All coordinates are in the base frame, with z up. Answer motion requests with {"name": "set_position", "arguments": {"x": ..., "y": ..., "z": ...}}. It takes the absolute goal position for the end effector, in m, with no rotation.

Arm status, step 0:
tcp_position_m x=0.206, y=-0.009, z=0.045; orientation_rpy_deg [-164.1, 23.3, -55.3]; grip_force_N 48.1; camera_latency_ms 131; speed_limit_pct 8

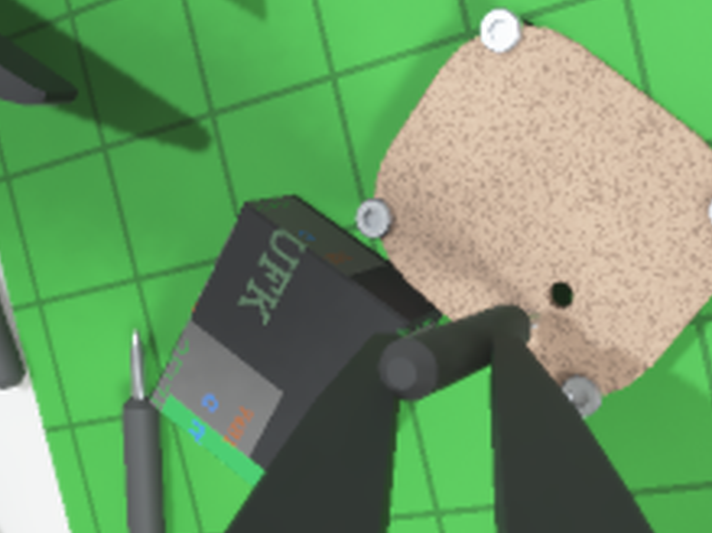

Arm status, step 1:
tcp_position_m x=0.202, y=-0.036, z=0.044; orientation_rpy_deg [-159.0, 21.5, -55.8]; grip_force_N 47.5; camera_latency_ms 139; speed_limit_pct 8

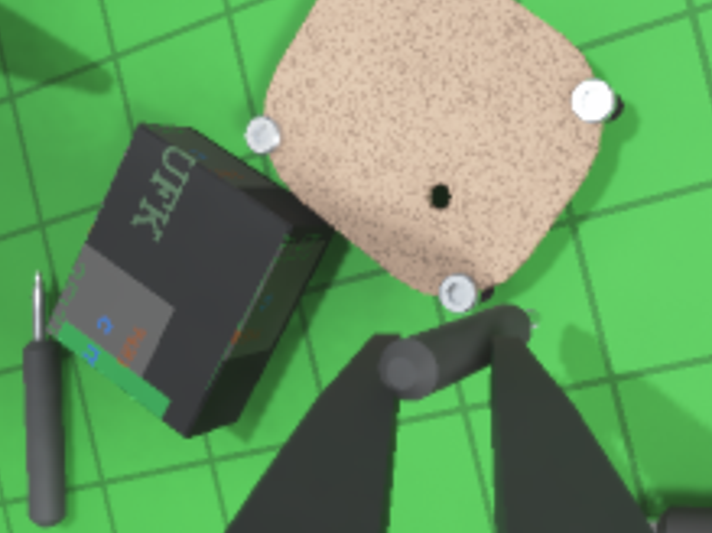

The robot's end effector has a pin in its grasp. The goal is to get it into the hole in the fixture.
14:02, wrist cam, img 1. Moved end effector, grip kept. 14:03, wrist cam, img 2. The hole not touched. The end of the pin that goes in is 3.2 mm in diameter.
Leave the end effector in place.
{"name": "set_position", "arguments": {"x": 0.202, "y": -0.036, "z": 0.044}}
